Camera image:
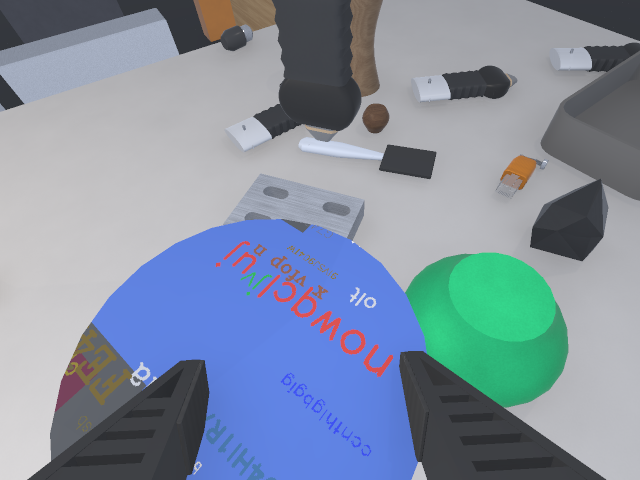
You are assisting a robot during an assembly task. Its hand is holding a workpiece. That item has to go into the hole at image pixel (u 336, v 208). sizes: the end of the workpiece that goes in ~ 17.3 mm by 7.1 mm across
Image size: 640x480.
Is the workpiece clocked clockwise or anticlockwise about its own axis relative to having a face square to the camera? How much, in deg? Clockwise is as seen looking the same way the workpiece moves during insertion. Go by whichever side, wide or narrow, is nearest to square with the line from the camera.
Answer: clockwise, 25.6°
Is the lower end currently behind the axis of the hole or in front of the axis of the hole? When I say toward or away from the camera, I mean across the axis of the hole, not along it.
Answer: in front
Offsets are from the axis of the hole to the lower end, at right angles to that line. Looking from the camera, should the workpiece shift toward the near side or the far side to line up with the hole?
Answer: Far side
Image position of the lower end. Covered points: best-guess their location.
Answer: x=322, y=139
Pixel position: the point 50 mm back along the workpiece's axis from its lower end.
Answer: x=314, y=33
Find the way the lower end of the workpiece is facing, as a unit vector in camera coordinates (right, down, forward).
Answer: [0.07, 0.60, 0.80]
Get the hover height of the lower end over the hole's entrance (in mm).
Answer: 66.0 mm
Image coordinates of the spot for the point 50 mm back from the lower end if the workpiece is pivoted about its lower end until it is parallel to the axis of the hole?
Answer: x=314, y=33
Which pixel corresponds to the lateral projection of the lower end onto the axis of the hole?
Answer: x=332, y=124
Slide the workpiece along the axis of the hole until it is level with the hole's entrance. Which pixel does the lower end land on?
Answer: x=329, y=222
